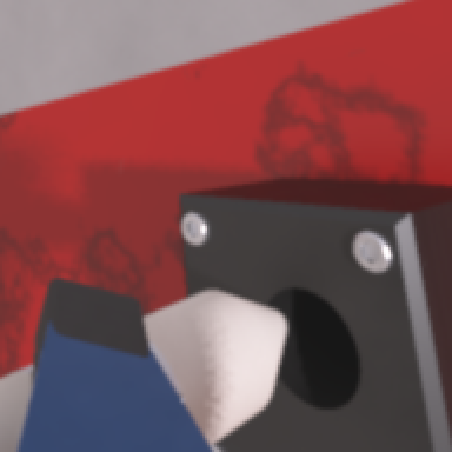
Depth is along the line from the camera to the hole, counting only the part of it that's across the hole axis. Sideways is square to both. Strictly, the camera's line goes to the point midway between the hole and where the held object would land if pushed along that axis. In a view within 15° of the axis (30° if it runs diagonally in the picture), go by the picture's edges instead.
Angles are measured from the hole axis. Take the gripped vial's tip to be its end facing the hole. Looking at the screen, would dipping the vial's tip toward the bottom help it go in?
Yes
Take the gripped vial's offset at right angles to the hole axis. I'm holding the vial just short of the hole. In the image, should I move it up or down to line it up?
down
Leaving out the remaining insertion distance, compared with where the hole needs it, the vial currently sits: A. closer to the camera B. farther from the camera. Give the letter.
B
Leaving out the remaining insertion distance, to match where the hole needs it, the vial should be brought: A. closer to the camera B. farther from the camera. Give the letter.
A
